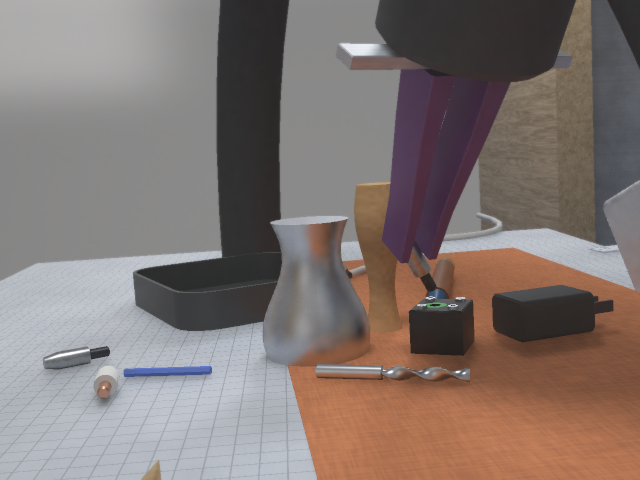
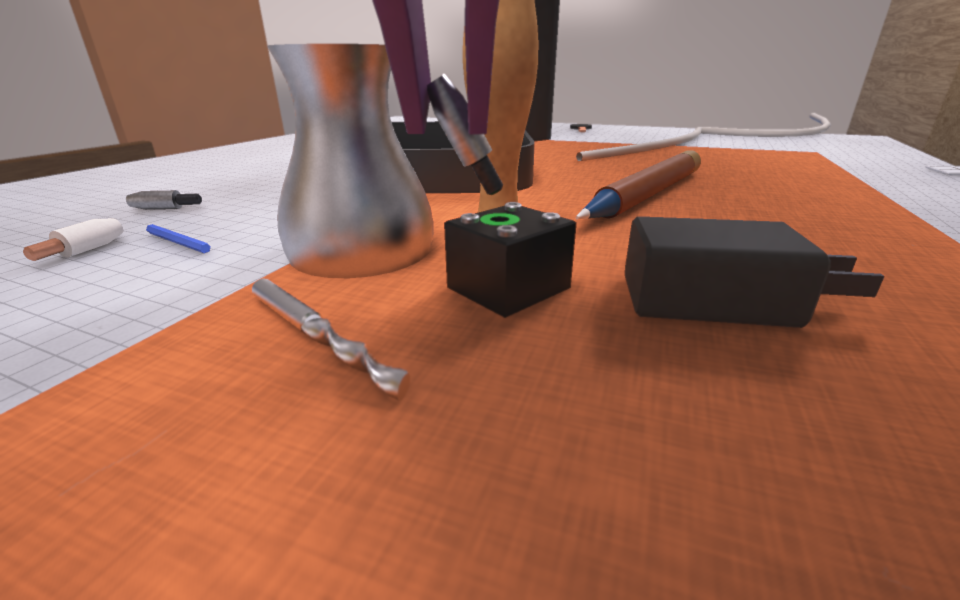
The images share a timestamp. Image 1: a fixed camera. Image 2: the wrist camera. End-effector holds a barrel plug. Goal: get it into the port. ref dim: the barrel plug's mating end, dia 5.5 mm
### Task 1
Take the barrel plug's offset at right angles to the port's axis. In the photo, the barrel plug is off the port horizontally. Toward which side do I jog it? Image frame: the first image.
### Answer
The right side
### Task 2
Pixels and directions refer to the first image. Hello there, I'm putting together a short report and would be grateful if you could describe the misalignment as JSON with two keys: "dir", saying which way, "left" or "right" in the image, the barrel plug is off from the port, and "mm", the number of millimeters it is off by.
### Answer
{"dir": "left", "mm": 0.9}
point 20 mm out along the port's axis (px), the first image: [433, 266]
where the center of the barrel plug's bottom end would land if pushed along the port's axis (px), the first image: [433, 305]
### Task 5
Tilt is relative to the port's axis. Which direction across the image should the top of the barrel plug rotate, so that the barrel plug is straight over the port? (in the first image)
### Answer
Right
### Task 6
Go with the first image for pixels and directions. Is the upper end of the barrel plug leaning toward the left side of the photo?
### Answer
Yes
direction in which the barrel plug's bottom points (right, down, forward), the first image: [0.50, 0.81, 0.31]
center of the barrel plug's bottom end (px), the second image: [496, 191]
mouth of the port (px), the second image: [499, 219]
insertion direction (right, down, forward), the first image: [0.06, 0.99, 0.12]
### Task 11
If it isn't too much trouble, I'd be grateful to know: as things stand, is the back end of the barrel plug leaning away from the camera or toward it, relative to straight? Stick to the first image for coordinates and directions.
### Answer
Toward
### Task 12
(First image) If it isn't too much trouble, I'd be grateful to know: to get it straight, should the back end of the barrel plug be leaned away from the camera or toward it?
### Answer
Away
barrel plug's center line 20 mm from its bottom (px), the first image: [414, 257]
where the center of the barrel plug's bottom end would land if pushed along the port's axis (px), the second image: [496, 219]
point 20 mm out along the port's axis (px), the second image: [500, 150]
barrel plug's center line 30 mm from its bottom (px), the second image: [442, 94]
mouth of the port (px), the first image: [435, 305]
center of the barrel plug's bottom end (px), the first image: [432, 289]
